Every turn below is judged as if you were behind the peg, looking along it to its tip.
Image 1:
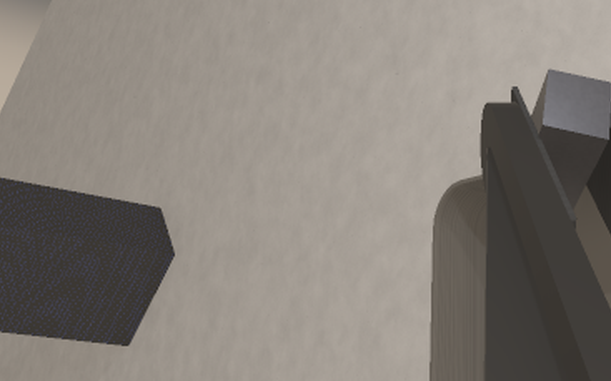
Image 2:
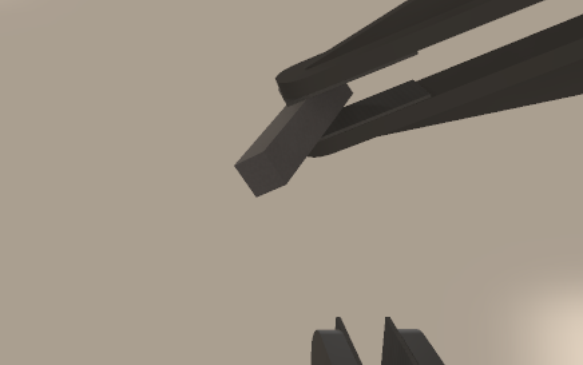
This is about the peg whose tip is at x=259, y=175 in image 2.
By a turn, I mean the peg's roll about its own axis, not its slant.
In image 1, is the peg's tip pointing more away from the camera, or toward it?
away

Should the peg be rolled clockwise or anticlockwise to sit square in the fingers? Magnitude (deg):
anticlockwise, 15 deg

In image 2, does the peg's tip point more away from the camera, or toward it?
toward
